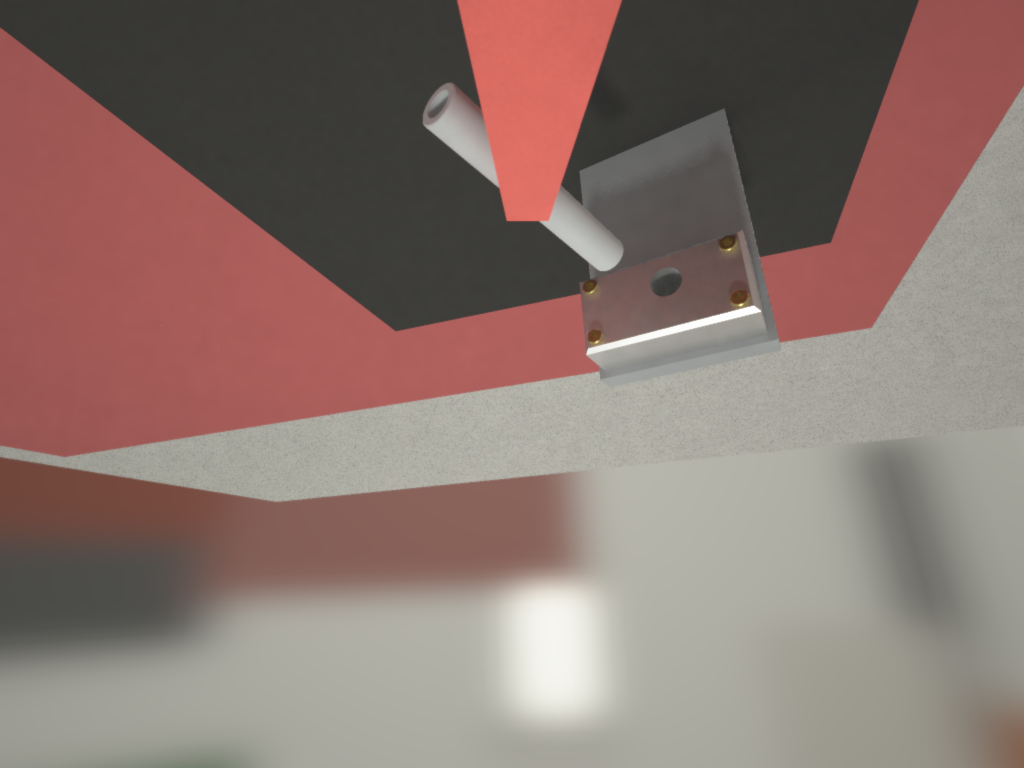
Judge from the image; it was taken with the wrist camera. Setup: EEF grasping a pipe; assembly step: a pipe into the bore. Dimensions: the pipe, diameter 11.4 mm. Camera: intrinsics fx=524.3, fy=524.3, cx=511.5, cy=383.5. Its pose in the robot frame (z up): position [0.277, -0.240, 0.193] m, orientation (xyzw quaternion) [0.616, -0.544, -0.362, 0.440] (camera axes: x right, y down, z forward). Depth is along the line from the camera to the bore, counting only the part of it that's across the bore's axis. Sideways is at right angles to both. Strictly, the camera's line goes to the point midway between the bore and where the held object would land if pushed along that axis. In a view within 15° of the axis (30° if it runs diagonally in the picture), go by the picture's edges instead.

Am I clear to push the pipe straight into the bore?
No. Tilt the pipe's tail end 8 degrees to the right and 7 degrees toward the viewer, pivoting on its tip. Shift the pipe 10.9 mm to the right. Then guide it straight in.
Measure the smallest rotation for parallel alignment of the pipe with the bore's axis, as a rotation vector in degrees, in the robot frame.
[2, -3, -10]
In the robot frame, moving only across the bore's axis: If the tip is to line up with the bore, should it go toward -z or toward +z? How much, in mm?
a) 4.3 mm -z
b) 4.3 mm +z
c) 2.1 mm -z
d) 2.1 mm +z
a
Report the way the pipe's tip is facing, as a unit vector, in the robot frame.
[-0.65, -0.76, 0.06]
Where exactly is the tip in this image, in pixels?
(608, 255)
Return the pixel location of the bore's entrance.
(665, 282)
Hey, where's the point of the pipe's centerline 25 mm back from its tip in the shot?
(563, 215)
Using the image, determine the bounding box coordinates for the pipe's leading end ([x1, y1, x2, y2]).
[593, 239, 623, 271]
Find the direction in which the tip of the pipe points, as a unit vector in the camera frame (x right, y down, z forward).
[0.66, 0.30, 0.69]
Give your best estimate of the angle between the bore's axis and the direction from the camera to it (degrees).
31
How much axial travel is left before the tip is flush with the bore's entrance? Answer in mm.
35.0 mm
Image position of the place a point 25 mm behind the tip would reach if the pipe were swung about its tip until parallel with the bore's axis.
(577, 213)
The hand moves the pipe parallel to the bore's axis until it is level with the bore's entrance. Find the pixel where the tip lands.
(641, 299)
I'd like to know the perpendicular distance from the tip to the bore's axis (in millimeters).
10.9
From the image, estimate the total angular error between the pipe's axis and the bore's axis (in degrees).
11
